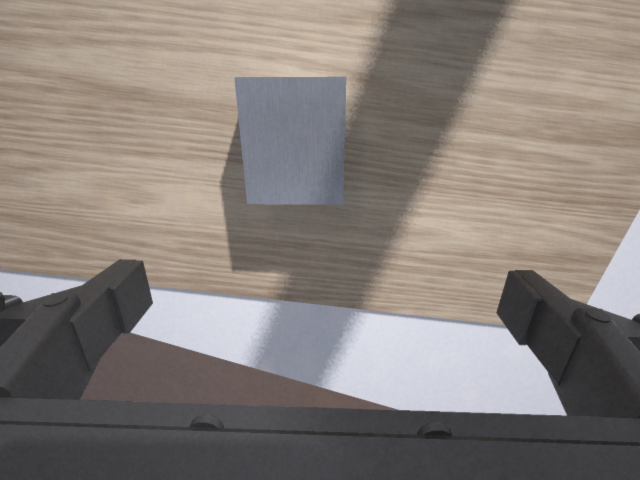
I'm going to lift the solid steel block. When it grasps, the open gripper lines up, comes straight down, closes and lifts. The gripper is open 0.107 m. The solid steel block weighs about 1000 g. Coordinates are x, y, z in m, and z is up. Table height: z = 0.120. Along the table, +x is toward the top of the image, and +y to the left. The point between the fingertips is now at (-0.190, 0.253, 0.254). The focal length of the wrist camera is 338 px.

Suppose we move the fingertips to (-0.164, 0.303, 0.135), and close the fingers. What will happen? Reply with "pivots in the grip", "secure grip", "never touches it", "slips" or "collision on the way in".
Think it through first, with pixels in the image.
Open fingertips: (152, 135) and (333, 139)
Their height above the table: 0.015 m
Way in: a finger hits the solid steel block at (334, 130).
Answer: collision on the way in

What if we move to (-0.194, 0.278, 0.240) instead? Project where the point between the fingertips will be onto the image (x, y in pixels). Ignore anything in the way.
(253, 274)

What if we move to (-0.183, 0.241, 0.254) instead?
(367, 266)
